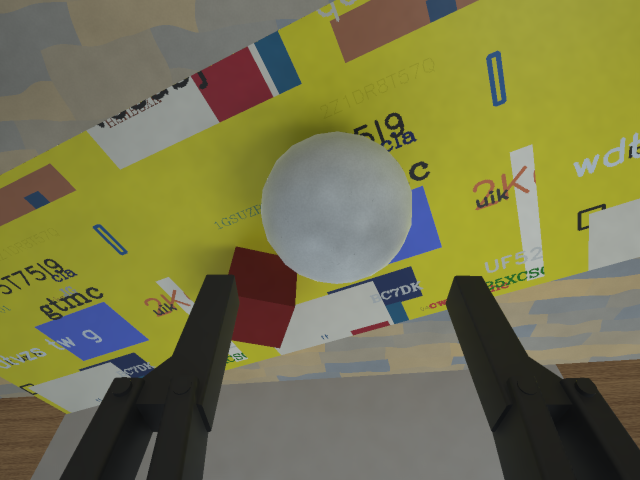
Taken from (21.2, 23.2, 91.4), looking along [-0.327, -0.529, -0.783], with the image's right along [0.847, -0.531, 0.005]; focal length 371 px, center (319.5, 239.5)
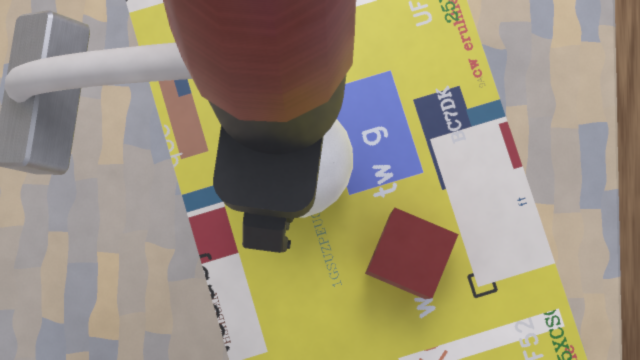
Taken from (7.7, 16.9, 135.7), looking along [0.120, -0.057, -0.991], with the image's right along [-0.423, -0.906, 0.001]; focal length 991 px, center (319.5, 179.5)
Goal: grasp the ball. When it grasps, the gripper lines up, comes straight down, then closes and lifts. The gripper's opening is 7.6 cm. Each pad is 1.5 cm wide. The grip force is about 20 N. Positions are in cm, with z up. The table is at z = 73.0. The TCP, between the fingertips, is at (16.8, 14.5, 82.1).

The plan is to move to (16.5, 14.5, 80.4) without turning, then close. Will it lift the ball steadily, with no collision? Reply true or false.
false
